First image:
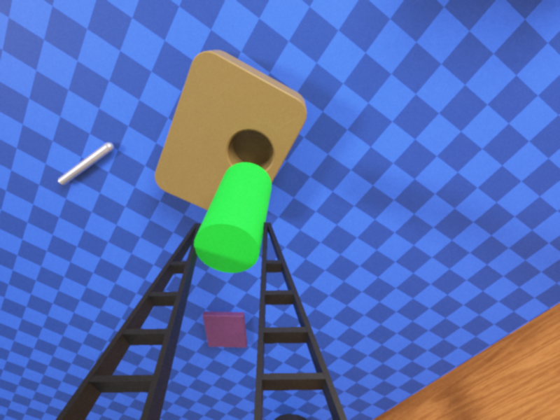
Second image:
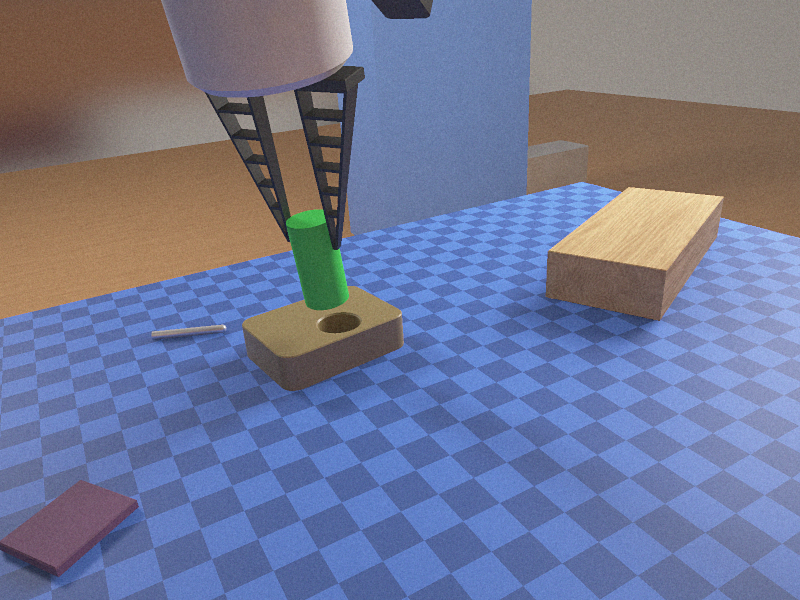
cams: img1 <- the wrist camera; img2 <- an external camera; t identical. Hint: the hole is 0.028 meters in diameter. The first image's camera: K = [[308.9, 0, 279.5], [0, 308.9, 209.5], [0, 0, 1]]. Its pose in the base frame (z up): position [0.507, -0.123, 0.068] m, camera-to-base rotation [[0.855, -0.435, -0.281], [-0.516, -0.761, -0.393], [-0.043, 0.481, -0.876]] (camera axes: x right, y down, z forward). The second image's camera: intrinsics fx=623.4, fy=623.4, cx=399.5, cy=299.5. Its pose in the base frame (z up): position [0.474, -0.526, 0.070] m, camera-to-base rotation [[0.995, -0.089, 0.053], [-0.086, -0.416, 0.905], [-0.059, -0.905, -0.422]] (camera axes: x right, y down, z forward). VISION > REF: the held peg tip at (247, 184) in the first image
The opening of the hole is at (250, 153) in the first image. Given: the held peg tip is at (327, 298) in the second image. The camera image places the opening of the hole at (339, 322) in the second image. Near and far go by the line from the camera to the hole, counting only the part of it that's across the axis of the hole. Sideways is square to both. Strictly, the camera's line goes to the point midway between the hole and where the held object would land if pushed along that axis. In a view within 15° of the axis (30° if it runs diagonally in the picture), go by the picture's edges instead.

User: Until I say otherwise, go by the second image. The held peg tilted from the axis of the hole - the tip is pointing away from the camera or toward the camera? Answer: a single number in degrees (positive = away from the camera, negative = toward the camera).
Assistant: 4

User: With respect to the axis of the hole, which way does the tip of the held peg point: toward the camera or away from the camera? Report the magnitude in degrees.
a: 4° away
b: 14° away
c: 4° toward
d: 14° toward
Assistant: a

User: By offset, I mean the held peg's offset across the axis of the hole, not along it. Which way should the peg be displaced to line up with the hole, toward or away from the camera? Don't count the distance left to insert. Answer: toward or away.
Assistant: away

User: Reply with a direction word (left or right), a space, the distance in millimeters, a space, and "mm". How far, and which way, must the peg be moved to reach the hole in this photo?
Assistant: right 6 mm

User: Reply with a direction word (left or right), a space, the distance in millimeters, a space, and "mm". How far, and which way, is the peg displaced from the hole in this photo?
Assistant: left 6 mm

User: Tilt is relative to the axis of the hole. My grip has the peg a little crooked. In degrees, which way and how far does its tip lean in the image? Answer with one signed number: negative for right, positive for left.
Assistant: -5°

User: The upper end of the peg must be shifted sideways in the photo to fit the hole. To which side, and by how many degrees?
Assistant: Right, 5°
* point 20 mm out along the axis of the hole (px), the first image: (245, 165)
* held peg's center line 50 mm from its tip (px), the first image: (228, 243)
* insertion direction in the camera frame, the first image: [0.04, -0.48, 0.88]
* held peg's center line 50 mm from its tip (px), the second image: (310, 224)
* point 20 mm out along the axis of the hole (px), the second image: (335, 294)
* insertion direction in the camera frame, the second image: [0.06, 0.90, 0.42]
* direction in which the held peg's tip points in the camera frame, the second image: [0.14, 0.86, 0.49]
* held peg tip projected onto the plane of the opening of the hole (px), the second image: (330, 329)
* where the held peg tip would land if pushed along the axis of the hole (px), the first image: (252, 170)
